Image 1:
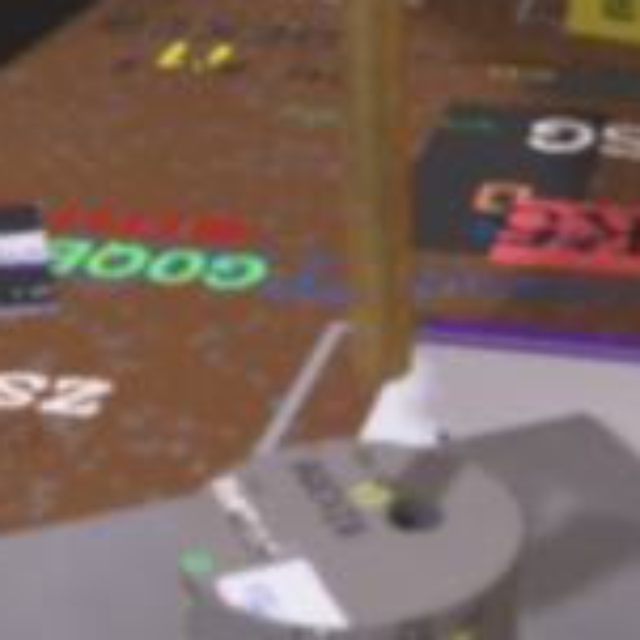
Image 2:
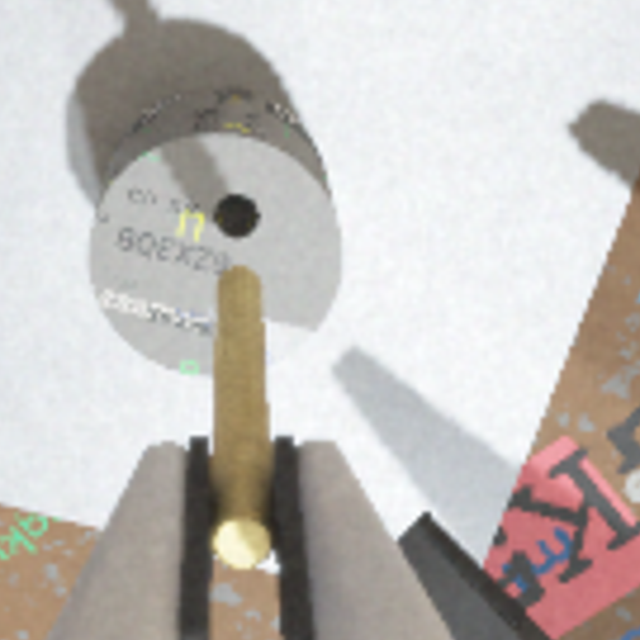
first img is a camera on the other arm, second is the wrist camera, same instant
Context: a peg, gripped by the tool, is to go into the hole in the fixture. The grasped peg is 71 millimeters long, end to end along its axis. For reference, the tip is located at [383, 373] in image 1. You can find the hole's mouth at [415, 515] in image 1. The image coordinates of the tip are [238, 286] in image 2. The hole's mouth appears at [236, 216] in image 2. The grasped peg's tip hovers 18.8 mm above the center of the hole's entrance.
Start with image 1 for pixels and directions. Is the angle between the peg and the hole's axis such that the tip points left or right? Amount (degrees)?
0 degrees
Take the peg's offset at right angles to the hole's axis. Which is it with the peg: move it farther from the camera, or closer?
Move it farther from the camera, 3 mm.
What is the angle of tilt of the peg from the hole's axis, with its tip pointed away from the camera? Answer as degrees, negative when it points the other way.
0
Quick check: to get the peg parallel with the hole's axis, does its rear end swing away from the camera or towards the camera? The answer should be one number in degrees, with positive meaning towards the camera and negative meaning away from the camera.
0
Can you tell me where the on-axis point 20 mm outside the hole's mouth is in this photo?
[414, 350]
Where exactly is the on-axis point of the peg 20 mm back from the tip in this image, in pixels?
[378, 182]
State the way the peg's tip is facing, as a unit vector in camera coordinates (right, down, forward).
[-0.01, 0.82, 0.58]
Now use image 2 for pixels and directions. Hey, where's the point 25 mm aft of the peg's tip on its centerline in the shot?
[240, 355]
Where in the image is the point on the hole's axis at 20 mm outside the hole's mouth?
[237, 259]
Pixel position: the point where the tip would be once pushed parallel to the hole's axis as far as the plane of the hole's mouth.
[237, 243]
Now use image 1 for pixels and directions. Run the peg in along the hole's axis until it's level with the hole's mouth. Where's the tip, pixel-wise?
[387, 528]
